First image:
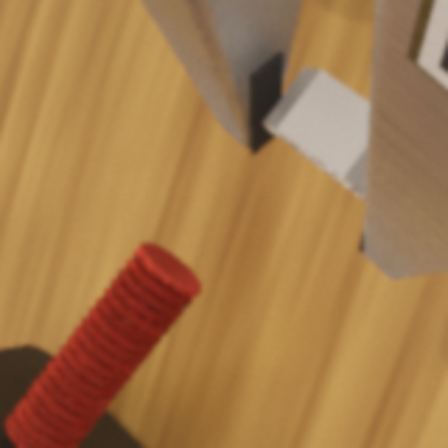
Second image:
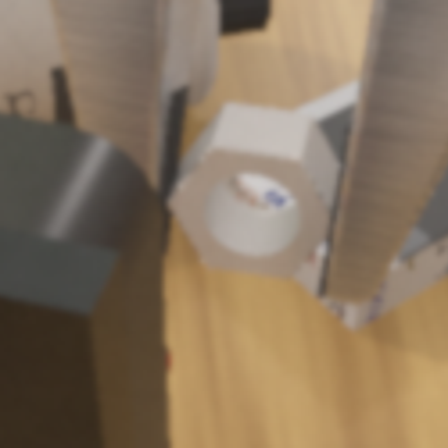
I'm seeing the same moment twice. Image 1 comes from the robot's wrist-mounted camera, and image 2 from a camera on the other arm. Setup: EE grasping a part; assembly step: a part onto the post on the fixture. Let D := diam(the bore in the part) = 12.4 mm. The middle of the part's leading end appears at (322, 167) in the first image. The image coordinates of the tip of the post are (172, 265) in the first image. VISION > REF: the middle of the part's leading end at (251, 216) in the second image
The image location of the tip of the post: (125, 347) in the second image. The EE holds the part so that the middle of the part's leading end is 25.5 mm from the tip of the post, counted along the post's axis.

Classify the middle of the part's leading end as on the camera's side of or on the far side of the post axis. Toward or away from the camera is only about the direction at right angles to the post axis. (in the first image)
camera's side

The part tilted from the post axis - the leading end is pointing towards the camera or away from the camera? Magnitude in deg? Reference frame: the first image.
towards, 8 deg

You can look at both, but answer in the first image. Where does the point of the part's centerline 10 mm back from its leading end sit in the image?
(365, 111)

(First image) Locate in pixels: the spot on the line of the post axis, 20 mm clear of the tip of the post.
(257, 160)

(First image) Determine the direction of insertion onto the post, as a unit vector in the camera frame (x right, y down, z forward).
[-0.62, 0.70, 0.34]

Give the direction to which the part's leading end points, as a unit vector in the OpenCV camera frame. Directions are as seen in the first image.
[-0.59, 0.78, 0.23]

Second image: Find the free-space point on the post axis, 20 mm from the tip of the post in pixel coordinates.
(177, 233)

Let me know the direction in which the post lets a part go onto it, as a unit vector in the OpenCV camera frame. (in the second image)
[-0.26, 0.75, -0.61]

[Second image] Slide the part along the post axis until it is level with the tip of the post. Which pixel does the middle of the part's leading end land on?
(193, 360)

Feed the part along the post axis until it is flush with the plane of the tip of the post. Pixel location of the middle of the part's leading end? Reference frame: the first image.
(210, 302)

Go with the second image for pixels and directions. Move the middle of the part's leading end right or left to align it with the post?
left

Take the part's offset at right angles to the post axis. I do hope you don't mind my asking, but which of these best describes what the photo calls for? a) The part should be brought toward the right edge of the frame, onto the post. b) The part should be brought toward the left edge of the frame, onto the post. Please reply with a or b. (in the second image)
b
